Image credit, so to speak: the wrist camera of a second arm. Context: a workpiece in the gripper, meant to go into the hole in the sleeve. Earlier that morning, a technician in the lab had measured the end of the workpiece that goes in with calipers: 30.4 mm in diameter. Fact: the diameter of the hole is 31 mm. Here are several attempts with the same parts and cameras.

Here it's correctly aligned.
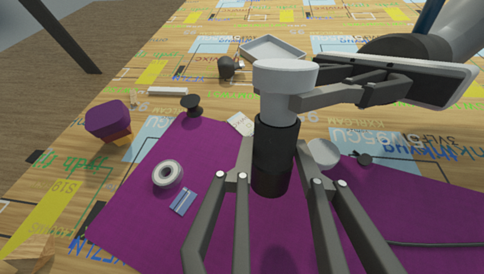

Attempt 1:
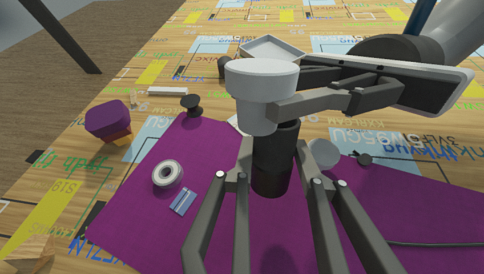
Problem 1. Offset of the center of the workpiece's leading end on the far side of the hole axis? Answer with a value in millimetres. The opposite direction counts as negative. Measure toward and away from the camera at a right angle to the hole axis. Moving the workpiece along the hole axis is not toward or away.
-17.5
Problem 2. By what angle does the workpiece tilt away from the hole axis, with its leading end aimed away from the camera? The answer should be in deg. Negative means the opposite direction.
2
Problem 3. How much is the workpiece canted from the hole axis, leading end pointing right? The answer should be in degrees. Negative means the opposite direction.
-1
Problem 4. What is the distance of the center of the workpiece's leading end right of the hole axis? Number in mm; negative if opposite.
-14.6
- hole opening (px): [277, 118]

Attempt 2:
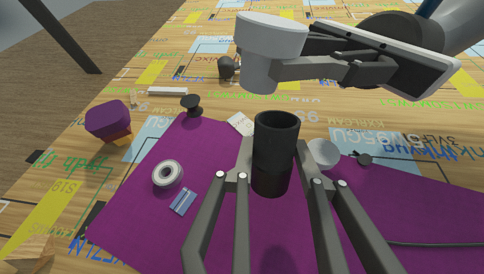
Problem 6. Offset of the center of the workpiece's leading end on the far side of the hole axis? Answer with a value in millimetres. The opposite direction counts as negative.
2.4
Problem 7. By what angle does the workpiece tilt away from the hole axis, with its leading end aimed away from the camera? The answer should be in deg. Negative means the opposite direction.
9
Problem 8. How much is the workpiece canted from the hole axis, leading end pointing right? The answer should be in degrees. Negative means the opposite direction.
-11
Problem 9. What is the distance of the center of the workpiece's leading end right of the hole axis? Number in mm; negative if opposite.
-17.5
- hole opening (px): [277, 118]

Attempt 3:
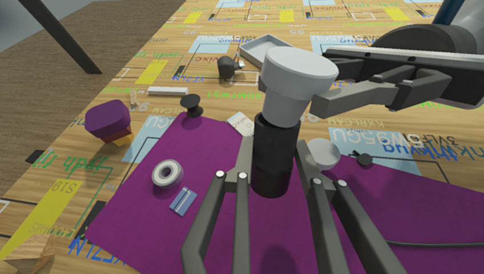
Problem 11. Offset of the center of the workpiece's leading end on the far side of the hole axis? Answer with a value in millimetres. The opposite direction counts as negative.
-5.3
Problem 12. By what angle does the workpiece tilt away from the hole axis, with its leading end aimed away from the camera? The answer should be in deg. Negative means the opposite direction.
10
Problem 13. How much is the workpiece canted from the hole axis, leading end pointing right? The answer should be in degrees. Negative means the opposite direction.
-11
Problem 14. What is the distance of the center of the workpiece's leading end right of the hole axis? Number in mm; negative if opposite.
1.5
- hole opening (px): [277, 118]

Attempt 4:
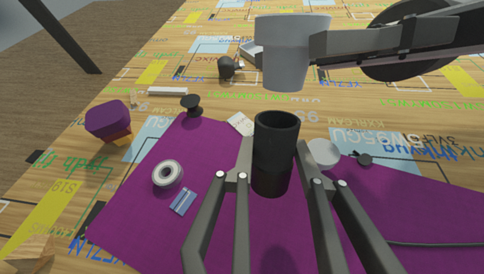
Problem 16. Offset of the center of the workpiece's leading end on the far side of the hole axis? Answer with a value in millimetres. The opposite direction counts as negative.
-0.2
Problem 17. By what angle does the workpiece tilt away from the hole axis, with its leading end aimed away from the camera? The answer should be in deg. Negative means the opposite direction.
0
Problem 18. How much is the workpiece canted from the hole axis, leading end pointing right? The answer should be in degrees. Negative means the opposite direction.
0
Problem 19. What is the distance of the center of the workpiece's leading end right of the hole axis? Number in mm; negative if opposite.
0.2
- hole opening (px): [277, 118]

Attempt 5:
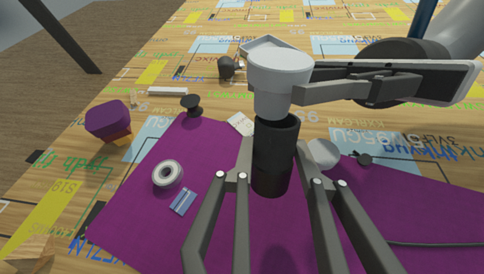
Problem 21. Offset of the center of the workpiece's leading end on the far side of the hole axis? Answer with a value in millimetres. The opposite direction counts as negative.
5.1
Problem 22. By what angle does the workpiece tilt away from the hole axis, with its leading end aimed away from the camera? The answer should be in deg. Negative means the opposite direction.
11
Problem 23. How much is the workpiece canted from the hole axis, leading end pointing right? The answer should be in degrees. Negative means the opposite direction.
-4
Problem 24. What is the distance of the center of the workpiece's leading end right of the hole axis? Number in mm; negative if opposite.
-6.1
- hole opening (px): [277, 118]

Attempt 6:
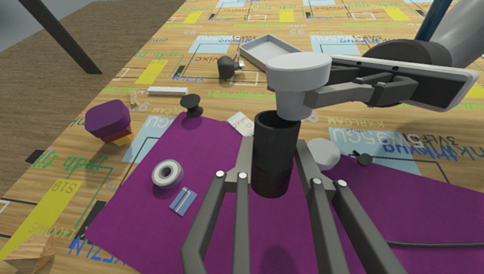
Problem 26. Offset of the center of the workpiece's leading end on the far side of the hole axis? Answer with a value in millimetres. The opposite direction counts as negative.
12.4
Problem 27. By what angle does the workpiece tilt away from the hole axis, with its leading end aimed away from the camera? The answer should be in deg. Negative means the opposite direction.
7
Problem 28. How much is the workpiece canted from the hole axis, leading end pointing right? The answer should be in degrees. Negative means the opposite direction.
7
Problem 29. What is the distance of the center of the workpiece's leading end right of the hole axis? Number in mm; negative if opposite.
12.0
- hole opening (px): [277, 118]

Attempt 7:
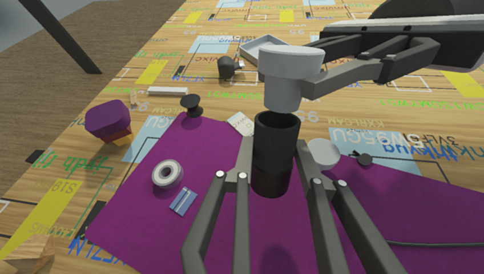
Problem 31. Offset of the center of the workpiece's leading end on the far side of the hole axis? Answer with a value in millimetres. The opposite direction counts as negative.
7.2
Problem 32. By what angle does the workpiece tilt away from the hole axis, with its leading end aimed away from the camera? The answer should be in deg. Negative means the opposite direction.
1
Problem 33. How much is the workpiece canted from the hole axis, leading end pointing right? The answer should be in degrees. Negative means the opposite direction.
-2
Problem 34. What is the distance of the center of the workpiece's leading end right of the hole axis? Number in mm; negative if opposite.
1.3
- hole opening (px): [277, 118]
